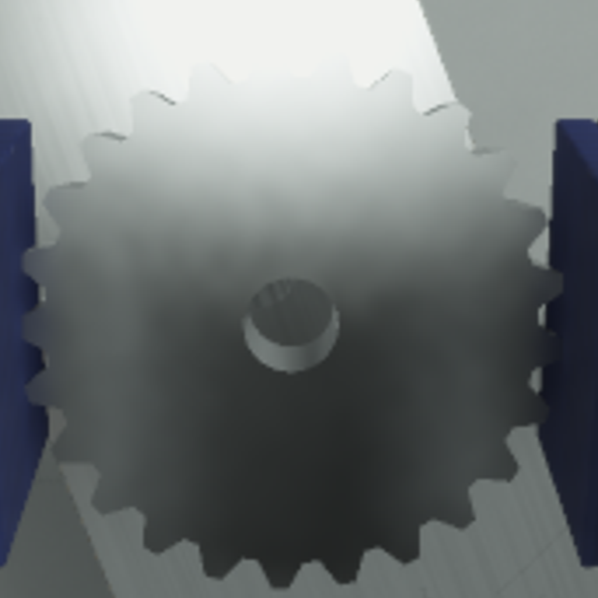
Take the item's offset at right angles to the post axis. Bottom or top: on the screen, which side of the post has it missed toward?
bottom
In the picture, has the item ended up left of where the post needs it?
No
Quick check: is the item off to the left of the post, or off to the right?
It's off to the right.
